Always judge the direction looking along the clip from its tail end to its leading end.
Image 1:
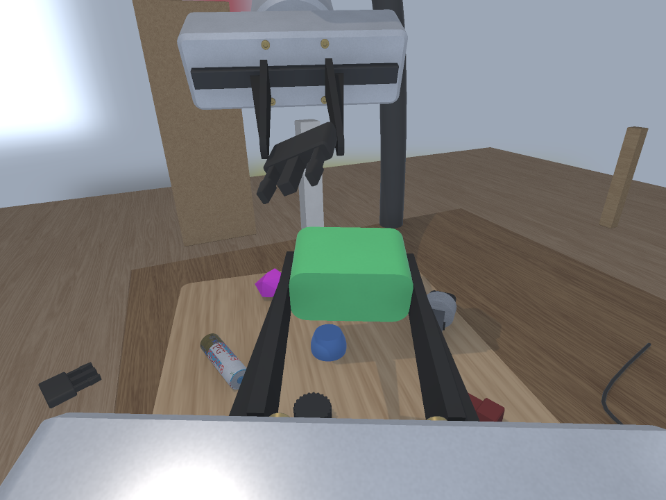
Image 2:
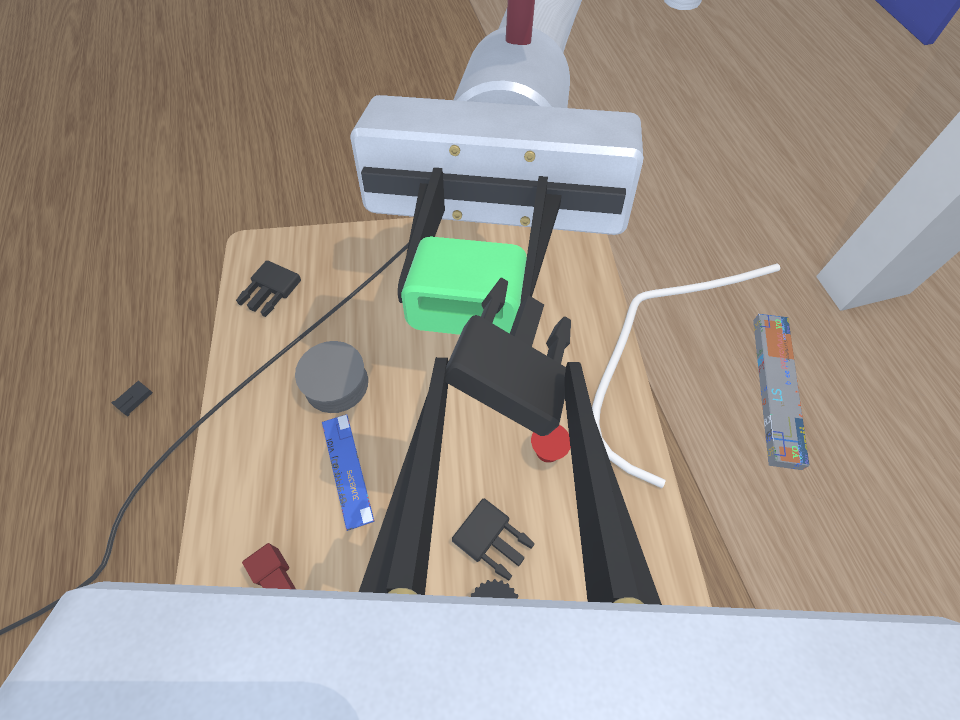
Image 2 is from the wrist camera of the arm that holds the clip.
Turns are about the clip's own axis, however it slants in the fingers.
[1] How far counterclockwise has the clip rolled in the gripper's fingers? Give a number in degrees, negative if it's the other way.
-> -27
